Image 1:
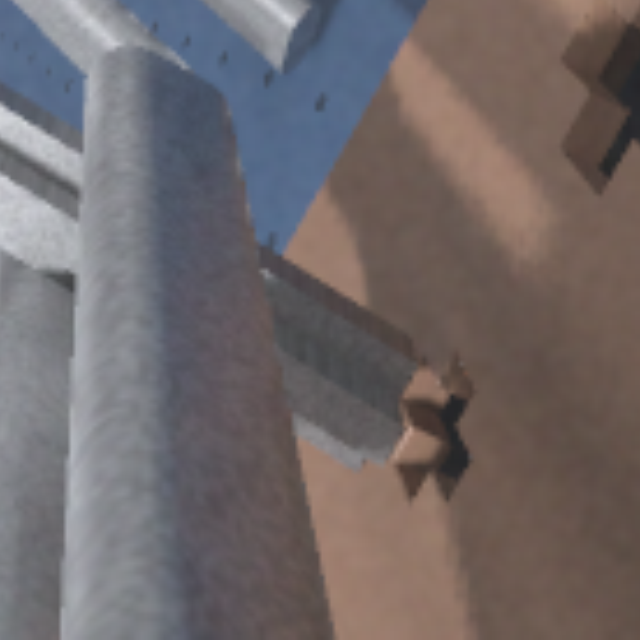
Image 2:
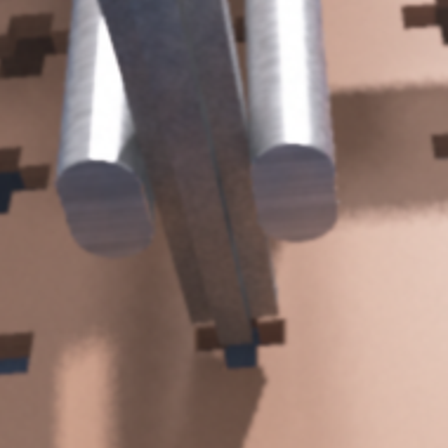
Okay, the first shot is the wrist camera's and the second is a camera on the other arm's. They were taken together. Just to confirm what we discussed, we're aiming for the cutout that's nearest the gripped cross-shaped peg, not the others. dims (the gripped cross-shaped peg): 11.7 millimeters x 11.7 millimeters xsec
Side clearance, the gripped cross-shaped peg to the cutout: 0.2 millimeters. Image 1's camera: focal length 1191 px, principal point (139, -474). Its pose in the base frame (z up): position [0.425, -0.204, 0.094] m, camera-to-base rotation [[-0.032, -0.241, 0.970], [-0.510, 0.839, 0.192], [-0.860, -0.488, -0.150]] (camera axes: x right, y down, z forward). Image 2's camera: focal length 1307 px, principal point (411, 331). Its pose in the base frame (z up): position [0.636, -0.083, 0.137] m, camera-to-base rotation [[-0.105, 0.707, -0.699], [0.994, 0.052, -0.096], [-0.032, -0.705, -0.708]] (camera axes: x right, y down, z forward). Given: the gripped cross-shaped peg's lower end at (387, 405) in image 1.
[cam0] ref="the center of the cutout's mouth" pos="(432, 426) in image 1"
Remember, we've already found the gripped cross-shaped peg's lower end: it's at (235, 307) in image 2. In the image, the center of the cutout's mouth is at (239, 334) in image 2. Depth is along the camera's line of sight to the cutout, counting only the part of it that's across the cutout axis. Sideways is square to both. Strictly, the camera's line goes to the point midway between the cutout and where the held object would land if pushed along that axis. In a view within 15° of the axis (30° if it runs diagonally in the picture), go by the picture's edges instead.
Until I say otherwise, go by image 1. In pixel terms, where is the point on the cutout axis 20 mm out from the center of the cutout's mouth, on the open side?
(257, 346)
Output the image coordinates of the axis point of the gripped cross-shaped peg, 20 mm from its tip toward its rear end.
(205, 291)
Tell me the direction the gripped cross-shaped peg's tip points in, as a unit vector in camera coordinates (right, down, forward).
[0.87, 0.49, -0.08]
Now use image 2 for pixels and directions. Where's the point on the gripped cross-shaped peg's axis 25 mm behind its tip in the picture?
(208, 193)
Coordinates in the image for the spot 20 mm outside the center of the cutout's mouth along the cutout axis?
(220, 223)
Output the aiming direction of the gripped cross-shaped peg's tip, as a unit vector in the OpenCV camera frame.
[0.01, 0.52, 0.85]
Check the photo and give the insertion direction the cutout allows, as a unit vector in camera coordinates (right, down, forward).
[0.03, 0.71, 0.71]
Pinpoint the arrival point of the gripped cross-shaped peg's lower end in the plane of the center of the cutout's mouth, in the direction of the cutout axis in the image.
(240, 335)
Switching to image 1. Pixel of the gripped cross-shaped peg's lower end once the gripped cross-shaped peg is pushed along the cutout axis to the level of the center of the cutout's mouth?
(431, 425)
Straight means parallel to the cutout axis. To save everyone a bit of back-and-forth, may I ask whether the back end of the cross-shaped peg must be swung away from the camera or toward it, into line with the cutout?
Toward
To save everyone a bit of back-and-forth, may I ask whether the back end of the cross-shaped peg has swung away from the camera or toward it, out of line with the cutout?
Away
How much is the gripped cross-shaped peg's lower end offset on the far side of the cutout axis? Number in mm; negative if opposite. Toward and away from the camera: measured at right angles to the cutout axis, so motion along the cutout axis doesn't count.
0
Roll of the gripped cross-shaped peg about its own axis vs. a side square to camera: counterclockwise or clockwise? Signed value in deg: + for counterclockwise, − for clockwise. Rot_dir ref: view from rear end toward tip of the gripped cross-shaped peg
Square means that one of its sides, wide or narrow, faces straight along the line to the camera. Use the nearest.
-27
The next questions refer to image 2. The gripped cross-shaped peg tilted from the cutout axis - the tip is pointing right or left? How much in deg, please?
2° right
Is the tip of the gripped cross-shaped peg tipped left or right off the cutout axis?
right
